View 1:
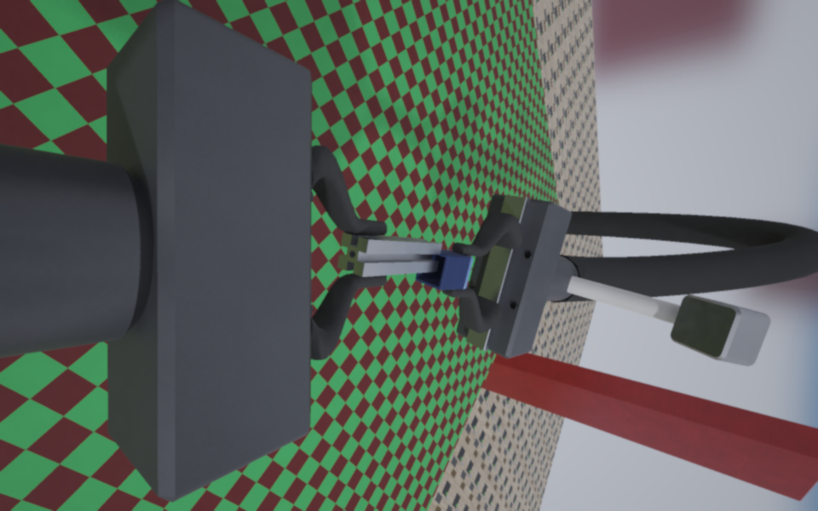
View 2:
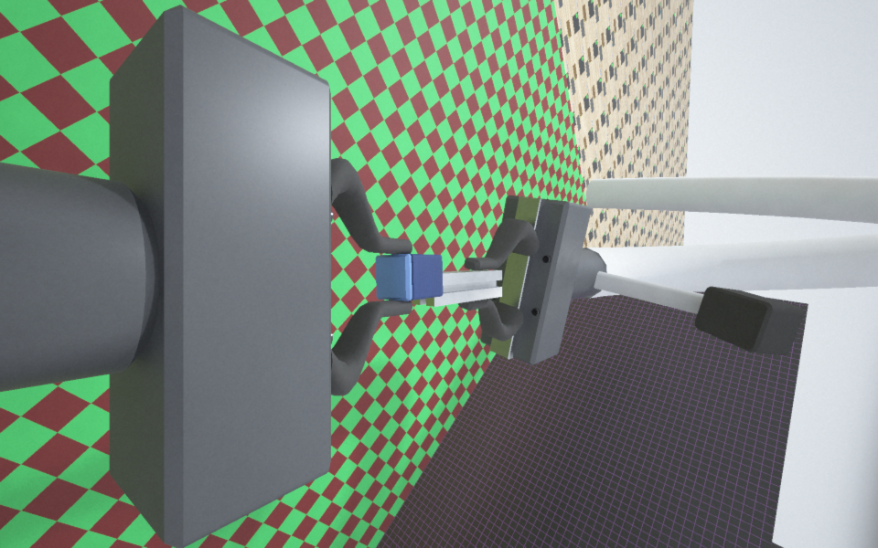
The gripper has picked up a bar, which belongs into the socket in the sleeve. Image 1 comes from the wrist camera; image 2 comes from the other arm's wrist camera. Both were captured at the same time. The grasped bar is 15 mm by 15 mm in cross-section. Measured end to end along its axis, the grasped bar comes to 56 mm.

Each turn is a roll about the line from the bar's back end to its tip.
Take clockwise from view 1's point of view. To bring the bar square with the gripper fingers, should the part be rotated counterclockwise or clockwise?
counterclockwise
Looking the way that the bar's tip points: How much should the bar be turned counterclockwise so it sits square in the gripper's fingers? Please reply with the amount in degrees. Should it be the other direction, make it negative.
13
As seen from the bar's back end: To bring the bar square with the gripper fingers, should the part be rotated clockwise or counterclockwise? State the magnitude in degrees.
counterclockwise, 13°
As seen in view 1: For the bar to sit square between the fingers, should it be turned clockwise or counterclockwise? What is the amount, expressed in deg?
counterclockwise, 13°
